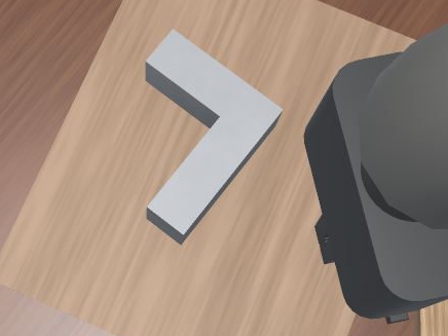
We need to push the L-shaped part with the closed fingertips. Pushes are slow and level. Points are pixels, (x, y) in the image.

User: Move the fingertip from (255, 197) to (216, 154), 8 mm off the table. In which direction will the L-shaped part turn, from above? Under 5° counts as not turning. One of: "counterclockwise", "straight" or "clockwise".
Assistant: straight
